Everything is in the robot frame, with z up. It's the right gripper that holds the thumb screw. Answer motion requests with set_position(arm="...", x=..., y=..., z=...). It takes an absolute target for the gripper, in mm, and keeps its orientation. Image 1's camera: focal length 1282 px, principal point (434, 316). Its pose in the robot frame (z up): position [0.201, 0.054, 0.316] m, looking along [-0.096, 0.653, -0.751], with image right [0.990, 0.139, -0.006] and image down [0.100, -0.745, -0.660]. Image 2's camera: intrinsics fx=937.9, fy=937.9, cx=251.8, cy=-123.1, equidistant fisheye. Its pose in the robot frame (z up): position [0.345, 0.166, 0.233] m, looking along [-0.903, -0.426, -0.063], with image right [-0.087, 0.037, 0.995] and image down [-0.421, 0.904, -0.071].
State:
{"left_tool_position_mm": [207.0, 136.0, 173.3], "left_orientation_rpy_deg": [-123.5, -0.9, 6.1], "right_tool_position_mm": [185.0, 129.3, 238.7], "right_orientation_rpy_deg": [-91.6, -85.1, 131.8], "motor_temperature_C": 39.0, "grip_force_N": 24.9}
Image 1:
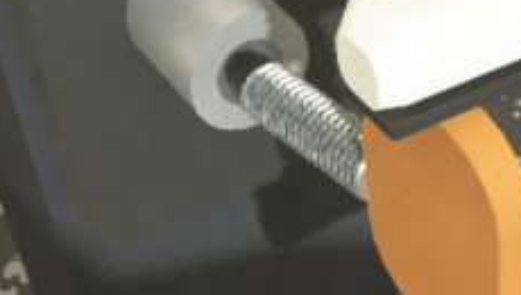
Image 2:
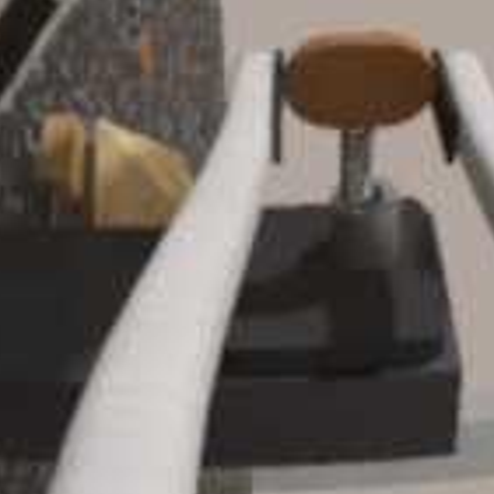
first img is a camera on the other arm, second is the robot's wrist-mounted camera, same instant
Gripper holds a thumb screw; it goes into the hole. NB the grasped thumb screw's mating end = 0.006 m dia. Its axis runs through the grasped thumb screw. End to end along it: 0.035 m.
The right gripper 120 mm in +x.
set_position(arm="right", x=305.0, y=129.3, z=238.7)
